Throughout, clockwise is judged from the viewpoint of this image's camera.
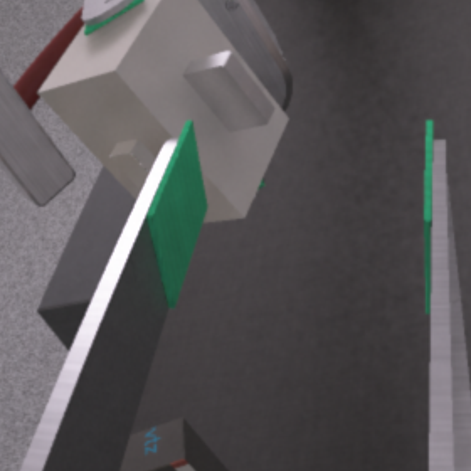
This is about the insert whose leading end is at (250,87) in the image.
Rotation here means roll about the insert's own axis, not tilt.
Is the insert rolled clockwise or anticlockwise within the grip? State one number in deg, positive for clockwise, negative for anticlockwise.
-8
